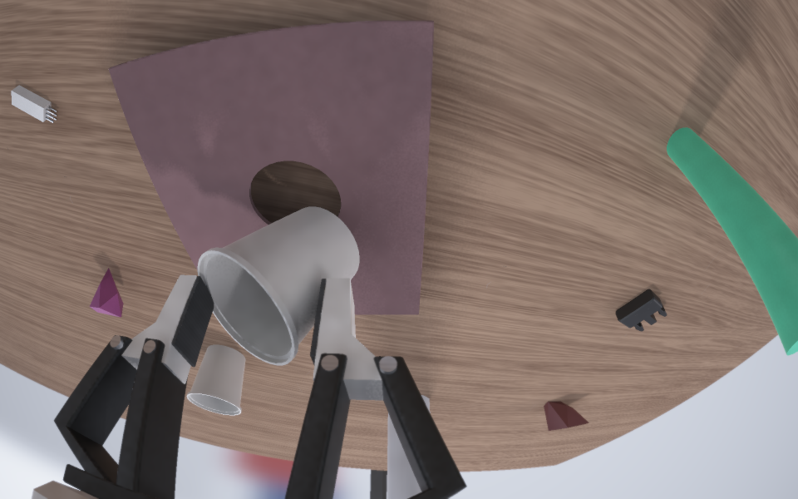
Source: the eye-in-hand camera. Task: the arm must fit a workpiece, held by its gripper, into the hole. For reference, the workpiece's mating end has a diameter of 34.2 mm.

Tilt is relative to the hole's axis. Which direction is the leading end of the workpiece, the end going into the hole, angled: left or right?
right
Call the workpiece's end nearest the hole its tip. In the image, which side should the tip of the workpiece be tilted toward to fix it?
Left
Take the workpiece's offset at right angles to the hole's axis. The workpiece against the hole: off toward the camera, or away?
away
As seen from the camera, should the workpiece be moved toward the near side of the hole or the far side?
near
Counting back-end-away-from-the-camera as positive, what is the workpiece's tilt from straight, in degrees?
-3 degrees
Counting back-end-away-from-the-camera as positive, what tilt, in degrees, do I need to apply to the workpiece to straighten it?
3 degrees
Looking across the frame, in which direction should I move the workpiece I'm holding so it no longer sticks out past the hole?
To the left.
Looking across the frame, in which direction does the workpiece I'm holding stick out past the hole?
To the right.
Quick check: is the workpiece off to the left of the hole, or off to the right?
It's off to the right.
